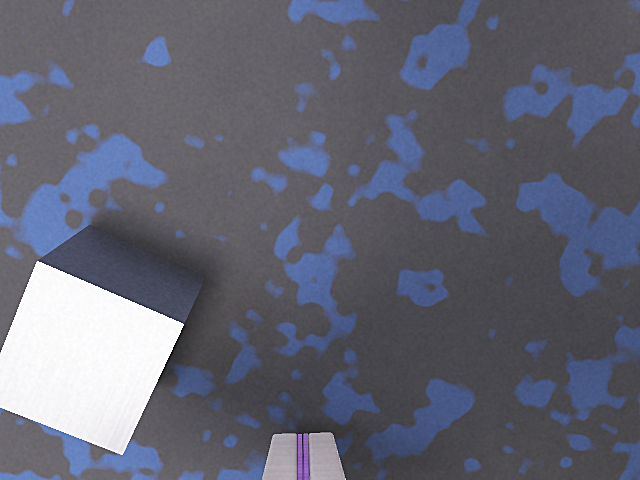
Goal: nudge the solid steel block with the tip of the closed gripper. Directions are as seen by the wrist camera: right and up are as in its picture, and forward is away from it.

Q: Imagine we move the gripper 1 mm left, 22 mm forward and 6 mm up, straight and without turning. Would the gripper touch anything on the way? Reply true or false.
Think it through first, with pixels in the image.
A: Path of the gripper's tip: (303, 457) to (302, 401)
Height above the table: 7 mm to -15 mm
After 7 mm, a finger hits the table at (304, 414).
Answer: true
